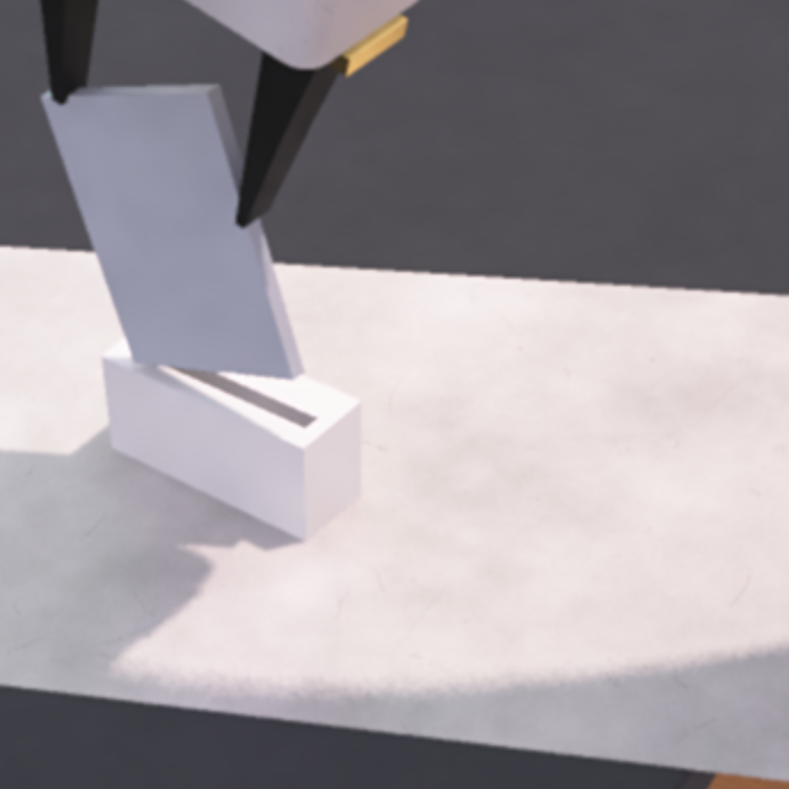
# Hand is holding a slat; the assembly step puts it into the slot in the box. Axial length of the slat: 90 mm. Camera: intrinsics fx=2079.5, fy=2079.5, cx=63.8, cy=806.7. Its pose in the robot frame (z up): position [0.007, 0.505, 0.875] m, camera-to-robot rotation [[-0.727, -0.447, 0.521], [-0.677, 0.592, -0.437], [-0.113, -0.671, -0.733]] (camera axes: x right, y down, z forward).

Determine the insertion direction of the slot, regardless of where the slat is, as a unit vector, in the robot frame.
[0.00, 0.00, -1.00]

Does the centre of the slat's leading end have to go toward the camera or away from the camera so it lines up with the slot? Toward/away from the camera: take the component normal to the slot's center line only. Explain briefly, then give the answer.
Leading end at [216, 367], slot at [223, 383]
Gap along the axis ≈ 11.4 mm
Pushed straight in, it lands at [218, 397]
Its miss has a component of 13.7 px toward the camera
Scale that way ≈ 1.92 px/mm
Offset = 13.7 / 1.92 = 7.1 mm
Answer: away

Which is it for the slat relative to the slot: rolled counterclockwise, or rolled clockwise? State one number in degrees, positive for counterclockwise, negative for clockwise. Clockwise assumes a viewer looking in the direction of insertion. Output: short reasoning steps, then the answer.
Across its leading end, its midline runs from [210, 372] to [221, 363]
Matched to the slot, that would run from [210, 372] to [221, 363]
So it's rolled about 0°
Answer: 0

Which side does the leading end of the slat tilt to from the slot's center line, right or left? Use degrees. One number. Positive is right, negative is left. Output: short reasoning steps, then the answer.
Leading end at [216, 367]
50 mm back along its center line: [167, 218]
If it were straight, that would be at [206, 226]
The difference has a component of 37.9 px left
At about 3.41 px/mm, that's 37.9 / 3.41 = 11.1 mm
Its rear end leans asin(11.1 / 50) = 13° that way, so its leading end points right
Answer: 13

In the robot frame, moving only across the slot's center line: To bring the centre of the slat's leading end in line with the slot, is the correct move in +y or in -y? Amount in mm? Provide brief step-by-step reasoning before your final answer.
Move right ≈ 1.9 mm, along [-0.74, -0.68, 0.00]
Move away from the camera ≈ 7.1 mm, along [0.68, -0.74, 0.00]
y: 1.9 × -0.68 + 7.1 × -0.74 = -6.5 mm
Answer: 6.5 mm -y

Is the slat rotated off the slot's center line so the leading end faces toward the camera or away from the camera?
toward

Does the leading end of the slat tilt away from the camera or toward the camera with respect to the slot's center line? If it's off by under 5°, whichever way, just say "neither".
toward

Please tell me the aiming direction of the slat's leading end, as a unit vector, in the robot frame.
[-0.30, -0.01, -0.96]
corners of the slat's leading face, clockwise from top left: [133, 363], [144, 355], [305, 372], [294, 381]
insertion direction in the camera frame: [0.11, 0.67, 0.73]
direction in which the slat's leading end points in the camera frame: [0.33, 0.77, 0.55]
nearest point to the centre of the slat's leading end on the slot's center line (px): [221, 353]
